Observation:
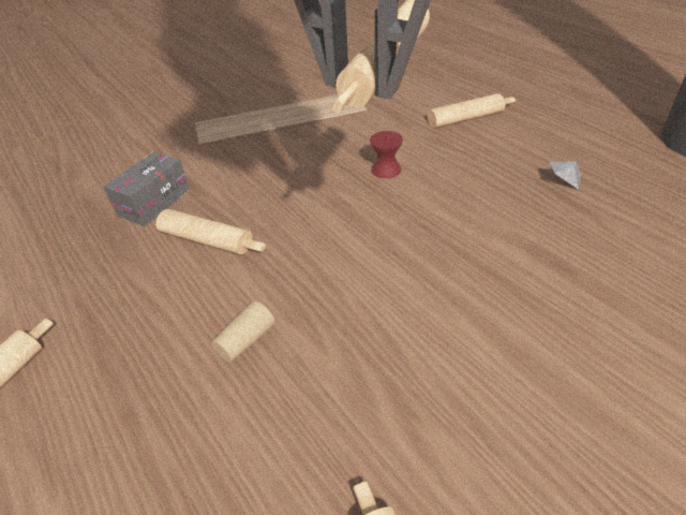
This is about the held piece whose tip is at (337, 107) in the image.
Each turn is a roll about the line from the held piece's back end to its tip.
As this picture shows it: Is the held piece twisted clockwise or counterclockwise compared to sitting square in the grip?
clockwise
